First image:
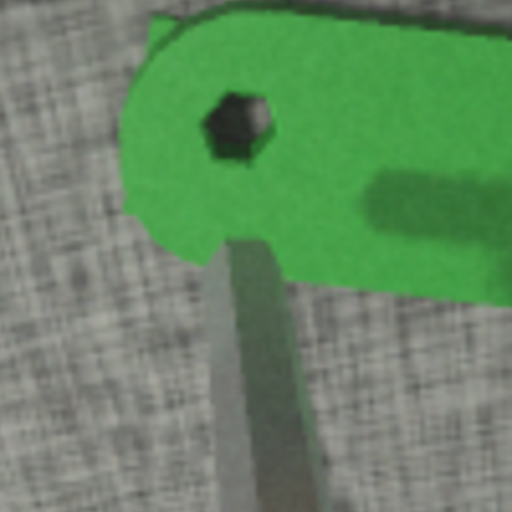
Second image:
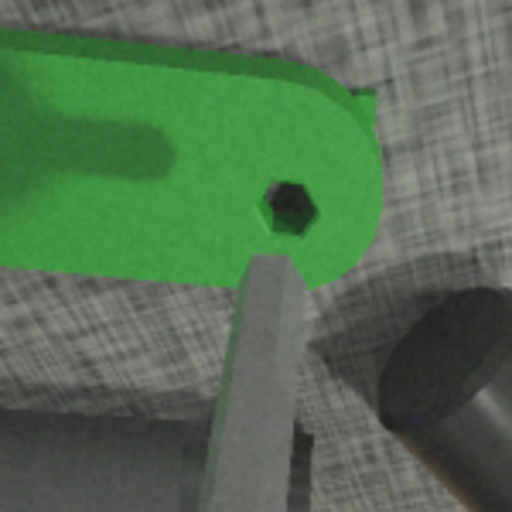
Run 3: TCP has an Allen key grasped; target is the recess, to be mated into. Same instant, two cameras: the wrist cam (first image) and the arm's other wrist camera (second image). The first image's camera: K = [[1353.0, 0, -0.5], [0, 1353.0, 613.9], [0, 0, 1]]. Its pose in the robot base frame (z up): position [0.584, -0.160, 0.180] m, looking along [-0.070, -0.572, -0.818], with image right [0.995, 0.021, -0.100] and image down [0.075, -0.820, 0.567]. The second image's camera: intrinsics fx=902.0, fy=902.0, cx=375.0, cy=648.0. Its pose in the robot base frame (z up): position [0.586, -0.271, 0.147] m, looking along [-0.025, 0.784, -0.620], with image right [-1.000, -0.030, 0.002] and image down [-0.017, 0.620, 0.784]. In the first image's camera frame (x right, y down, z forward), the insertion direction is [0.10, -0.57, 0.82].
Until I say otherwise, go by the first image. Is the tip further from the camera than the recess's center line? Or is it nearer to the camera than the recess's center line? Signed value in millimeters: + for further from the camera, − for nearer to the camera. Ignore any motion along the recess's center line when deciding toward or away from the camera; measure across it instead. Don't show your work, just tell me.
6.0

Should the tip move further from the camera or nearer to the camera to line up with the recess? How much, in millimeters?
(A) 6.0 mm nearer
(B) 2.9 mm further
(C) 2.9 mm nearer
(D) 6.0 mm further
A

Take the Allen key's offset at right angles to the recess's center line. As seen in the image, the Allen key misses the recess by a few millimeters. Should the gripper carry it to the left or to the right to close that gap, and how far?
To the right, 2.1 mm

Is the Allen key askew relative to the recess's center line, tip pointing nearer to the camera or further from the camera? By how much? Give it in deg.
0.0 degrees

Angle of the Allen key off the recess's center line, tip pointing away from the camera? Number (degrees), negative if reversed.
0.0

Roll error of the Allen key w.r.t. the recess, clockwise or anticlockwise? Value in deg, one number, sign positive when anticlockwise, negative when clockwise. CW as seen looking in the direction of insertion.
5.0

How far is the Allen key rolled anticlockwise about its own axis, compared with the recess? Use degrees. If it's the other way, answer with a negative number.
5.0

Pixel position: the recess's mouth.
(241, 129)

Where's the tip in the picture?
(242, 271)

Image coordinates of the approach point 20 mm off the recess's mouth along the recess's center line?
(249, 179)

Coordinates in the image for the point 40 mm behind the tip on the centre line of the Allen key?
(267, 450)

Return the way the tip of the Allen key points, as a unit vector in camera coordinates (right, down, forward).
[0.10, -0.57, 0.82]

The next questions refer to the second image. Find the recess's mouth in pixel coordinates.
(286, 211)

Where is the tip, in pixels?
(273, 280)

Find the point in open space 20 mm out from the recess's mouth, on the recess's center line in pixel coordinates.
(277, 281)

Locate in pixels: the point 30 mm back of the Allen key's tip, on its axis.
(252, 434)

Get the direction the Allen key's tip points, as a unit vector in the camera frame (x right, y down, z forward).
[0.00, -0.79, 0.62]

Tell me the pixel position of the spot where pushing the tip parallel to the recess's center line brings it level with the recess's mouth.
(287, 168)

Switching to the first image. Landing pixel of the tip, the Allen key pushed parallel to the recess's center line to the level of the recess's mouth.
(230, 181)

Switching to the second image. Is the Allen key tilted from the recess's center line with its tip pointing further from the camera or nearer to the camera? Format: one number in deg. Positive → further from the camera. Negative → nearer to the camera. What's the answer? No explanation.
-0.1
